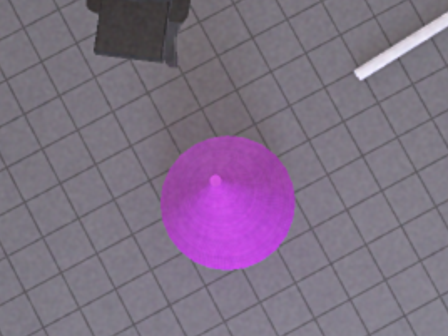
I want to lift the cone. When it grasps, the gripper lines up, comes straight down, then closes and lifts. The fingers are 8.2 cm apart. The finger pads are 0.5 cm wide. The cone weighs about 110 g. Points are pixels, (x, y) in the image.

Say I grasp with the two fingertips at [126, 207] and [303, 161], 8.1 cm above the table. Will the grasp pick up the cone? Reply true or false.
true
